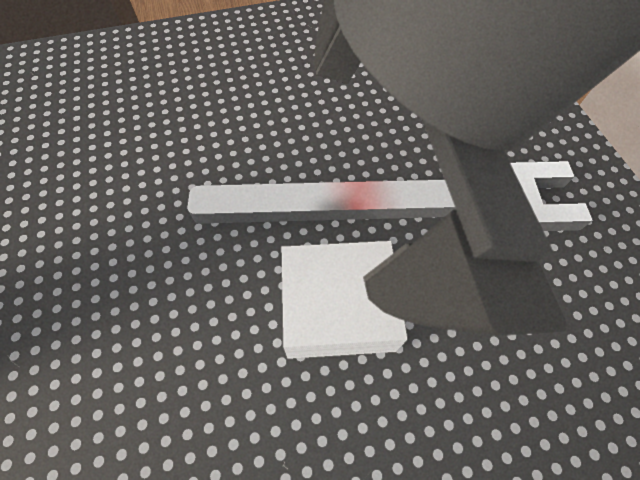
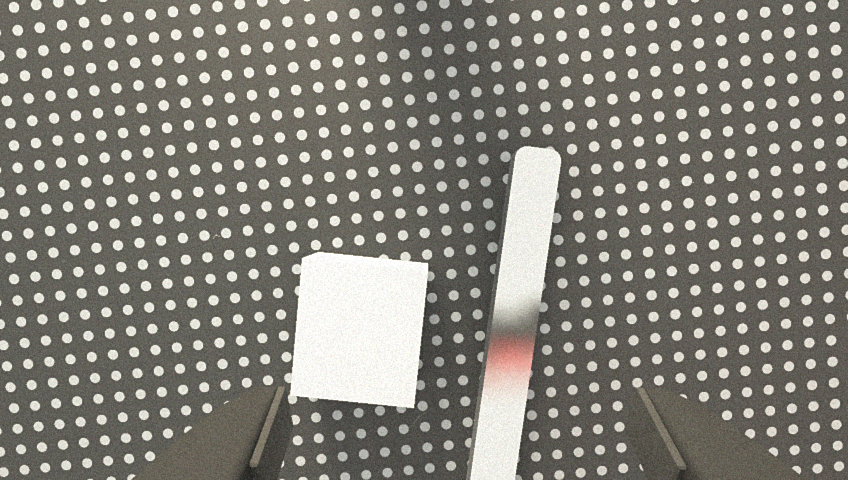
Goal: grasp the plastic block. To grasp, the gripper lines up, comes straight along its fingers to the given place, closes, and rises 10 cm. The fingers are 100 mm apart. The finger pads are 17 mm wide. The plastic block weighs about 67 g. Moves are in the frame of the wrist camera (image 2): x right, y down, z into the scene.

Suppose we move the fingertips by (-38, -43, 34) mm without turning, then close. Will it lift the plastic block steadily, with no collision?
No.
